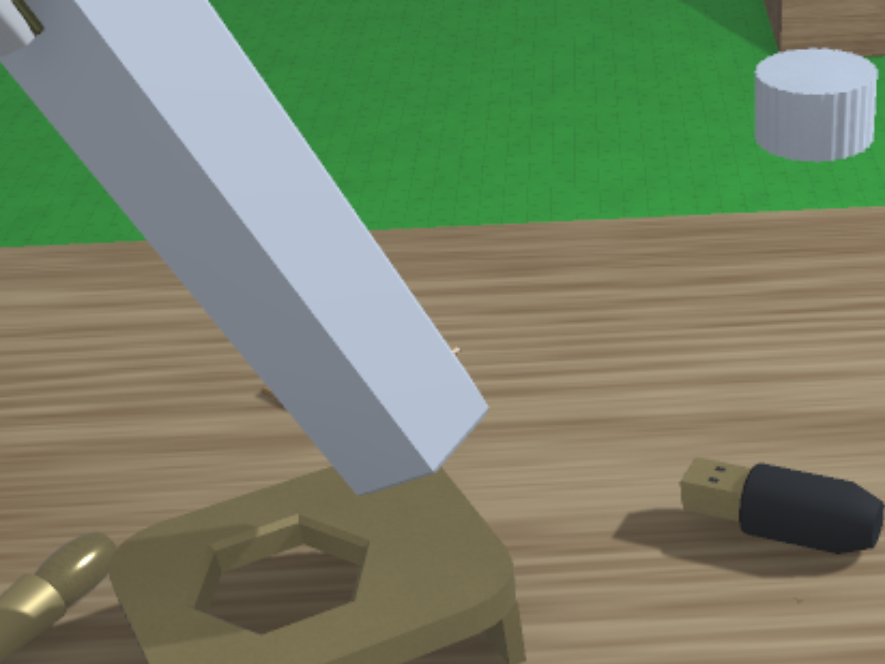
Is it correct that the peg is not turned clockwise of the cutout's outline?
Yes

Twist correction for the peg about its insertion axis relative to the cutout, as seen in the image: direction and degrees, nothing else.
clockwise 22°

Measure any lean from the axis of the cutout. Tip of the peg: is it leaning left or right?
Right.

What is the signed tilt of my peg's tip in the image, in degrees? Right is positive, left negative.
24°

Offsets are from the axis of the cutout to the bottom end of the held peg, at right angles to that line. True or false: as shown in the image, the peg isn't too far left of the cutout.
True

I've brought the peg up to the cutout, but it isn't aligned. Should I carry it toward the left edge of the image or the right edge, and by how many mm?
The left edge, 25.0 mm

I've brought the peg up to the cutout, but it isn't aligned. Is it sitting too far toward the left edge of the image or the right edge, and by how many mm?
The right edge, 25.0 mm
